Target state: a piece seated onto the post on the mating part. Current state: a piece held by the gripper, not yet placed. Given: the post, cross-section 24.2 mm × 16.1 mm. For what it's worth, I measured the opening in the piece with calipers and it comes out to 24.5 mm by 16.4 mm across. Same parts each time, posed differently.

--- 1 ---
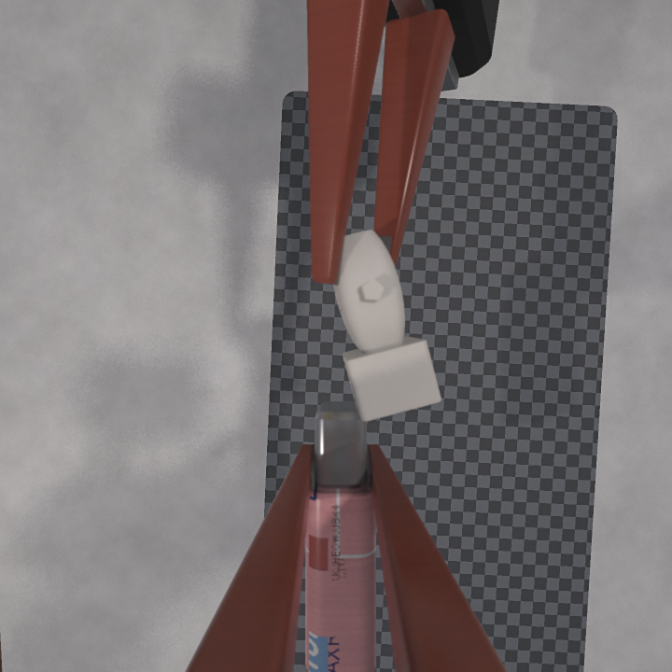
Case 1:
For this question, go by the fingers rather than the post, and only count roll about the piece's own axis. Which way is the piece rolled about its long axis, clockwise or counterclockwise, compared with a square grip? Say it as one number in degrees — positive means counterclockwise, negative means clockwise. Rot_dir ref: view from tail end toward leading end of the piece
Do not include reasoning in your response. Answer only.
28.0
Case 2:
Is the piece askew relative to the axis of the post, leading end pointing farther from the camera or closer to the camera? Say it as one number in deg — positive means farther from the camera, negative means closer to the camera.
3.0
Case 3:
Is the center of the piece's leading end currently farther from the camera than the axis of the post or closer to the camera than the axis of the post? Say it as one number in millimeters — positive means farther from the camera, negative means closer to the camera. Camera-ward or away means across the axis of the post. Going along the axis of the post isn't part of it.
-15.2
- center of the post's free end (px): (340, 406)
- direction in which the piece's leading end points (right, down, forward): [0.25, 0.97, 0.03]

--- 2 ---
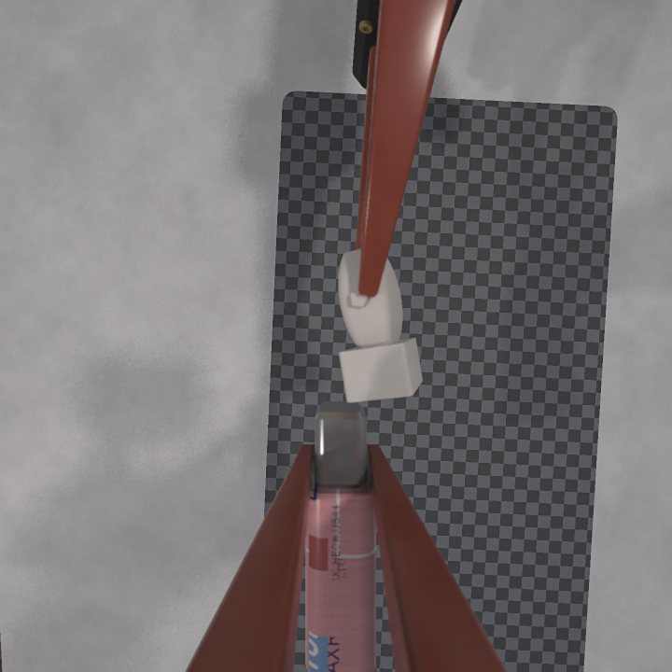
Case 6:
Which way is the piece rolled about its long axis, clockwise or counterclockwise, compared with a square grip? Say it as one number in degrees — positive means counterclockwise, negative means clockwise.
-17.3
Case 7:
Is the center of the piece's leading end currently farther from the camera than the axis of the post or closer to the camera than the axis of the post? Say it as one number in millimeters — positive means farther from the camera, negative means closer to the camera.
6.0
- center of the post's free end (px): (340, 406)
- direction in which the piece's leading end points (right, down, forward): [0.16, 0.99, 0.00]

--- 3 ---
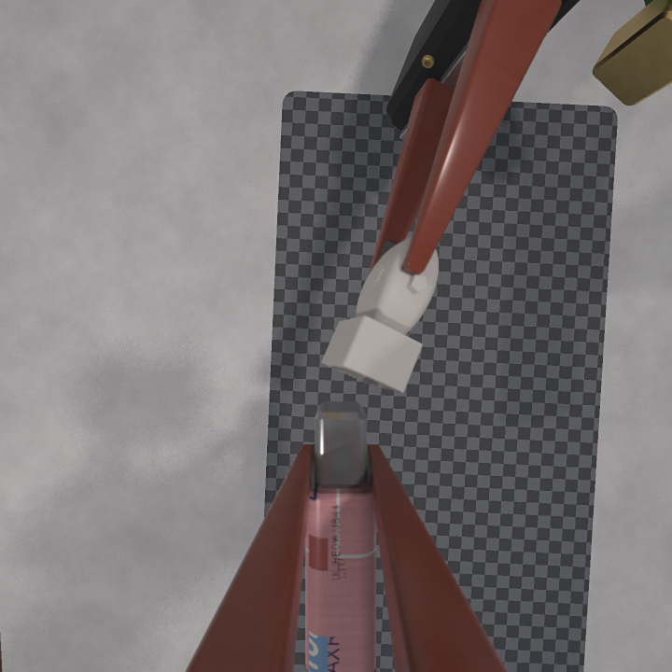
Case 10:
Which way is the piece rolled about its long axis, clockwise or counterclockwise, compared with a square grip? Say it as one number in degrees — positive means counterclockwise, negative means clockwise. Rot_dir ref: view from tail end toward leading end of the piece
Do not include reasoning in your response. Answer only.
1.9
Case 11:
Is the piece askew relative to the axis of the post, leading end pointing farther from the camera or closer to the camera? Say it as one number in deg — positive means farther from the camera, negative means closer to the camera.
-9.7
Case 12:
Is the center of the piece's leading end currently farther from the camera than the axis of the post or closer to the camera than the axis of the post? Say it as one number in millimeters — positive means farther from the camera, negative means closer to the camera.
0.6
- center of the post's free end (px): (340, 406)
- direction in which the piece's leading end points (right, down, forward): [-0.40, 0.91, -0.14]

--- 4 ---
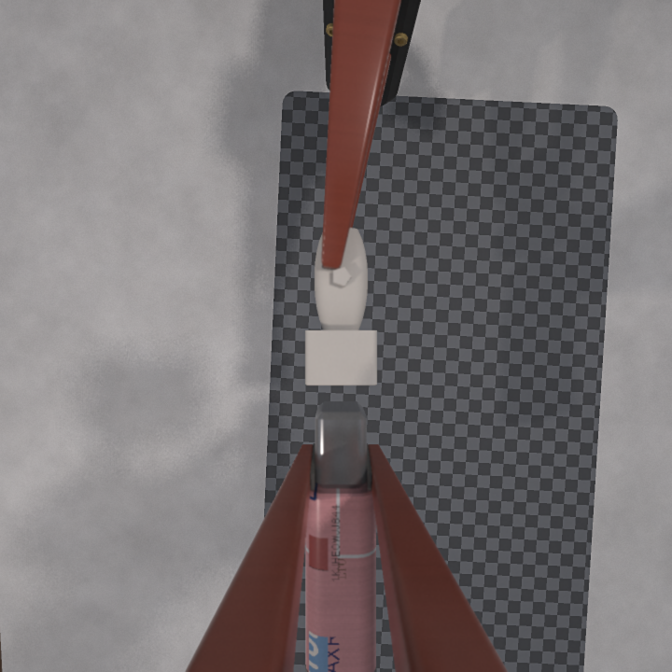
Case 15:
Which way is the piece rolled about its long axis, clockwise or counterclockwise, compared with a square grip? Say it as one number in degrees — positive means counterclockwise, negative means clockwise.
0.0
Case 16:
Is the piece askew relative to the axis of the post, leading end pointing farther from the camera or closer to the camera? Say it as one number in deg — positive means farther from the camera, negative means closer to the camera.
0.0
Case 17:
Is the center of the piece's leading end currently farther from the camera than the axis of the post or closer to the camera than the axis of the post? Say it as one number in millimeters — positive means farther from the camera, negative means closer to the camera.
0.0
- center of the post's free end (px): (340, 406)
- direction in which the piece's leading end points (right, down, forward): [0.00, 1.00, 0.00]

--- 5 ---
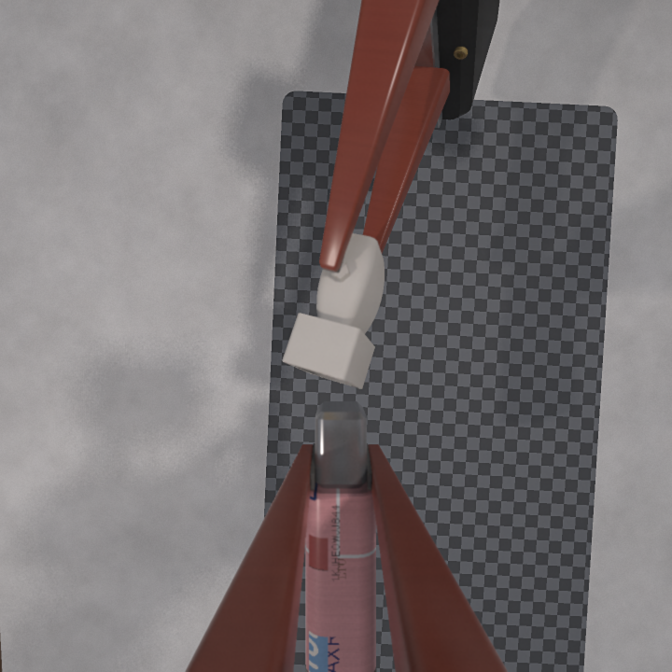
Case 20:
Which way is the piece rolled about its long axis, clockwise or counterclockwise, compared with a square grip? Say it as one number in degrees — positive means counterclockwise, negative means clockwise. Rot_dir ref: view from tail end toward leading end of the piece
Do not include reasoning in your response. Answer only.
-1.2
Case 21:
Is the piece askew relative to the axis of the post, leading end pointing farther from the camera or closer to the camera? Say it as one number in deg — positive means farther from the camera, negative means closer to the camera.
-8.6
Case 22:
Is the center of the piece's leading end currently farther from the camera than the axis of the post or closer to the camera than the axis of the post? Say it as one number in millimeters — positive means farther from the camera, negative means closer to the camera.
2.7
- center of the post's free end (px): (340, 406)
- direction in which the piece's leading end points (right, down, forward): [-0.30, 0.94, -0.14]

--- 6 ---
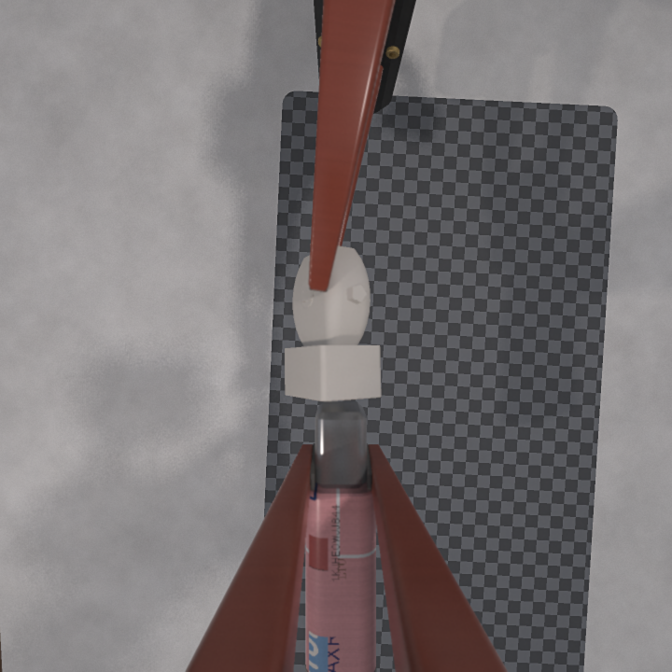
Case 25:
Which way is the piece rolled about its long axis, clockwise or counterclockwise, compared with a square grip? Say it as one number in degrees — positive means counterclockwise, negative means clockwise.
29.7
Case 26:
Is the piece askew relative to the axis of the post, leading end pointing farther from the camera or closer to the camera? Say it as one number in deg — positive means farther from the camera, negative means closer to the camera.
-3.6
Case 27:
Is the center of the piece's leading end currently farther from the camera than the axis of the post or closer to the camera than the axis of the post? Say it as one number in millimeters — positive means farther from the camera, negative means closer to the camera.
0.2
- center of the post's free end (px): (340, 406)
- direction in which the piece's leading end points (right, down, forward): [0.02, 1.00, -0.06]

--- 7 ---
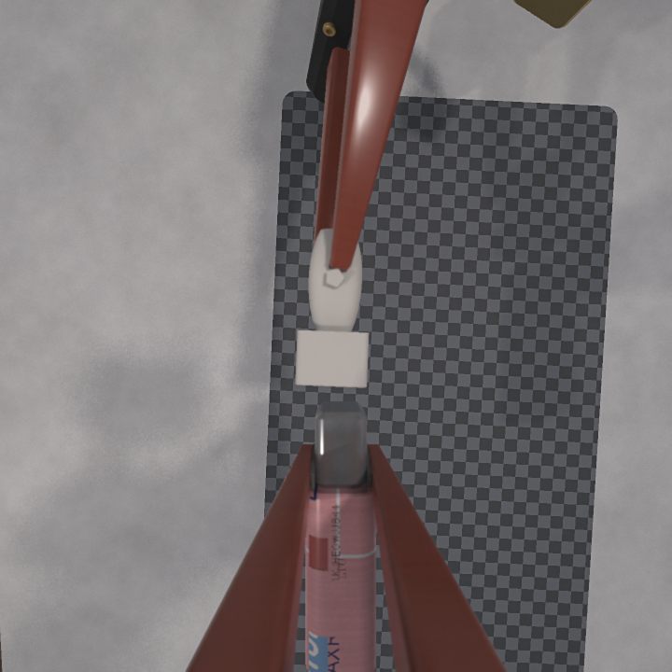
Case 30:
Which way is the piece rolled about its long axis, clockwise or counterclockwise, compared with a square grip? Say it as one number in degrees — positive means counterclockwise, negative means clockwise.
-13.0
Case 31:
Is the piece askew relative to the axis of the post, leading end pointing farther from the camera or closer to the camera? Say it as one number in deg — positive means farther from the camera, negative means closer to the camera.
-0.1
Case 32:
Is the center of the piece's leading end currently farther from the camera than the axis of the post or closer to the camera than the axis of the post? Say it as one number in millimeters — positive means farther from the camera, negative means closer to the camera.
0.2
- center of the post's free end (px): (340, 406)
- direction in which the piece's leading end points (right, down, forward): [-0.04, 1.00, 0.00]

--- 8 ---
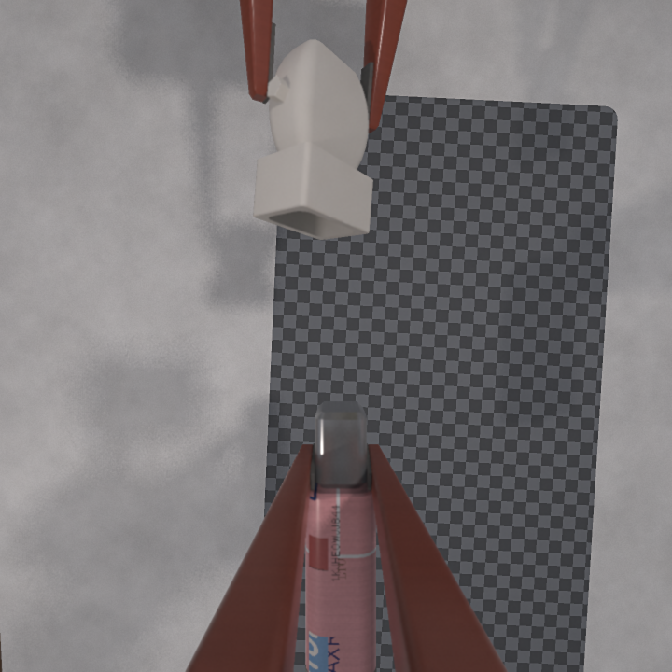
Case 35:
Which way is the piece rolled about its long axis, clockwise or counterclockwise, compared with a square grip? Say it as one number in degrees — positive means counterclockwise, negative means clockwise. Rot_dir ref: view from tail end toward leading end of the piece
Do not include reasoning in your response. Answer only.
20.8
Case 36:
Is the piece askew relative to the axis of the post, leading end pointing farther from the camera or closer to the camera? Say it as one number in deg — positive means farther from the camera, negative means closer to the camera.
0.0
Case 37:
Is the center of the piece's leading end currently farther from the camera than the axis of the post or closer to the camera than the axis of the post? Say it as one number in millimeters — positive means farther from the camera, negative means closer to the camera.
-13.5
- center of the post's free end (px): (340, 406)
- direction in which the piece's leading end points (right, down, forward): [-0.08, 1.00, 0.00]
